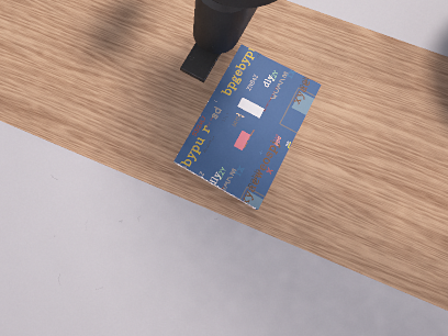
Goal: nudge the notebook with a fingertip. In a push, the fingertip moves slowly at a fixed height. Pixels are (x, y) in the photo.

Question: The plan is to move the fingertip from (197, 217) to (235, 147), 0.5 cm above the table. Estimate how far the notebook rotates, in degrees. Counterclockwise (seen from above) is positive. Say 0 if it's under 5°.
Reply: 0
